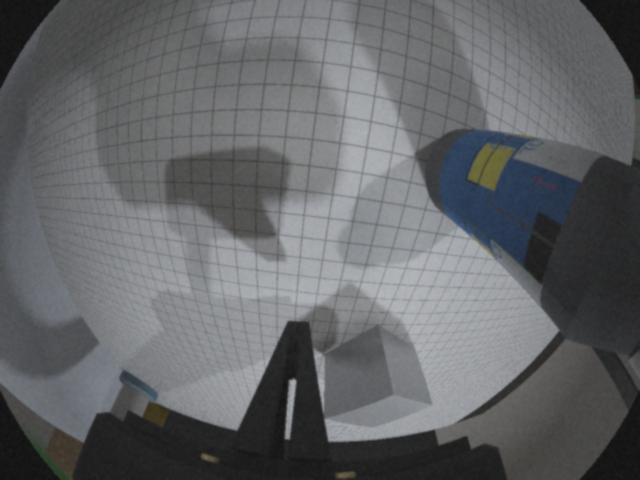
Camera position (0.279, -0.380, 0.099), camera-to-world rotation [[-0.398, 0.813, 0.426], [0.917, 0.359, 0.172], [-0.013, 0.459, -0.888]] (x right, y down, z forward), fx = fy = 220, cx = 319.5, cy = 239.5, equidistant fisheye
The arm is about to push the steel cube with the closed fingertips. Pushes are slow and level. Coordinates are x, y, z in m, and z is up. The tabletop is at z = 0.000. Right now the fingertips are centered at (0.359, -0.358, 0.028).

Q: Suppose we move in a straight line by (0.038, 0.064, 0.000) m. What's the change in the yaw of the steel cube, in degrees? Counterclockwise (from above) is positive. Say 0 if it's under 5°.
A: 0
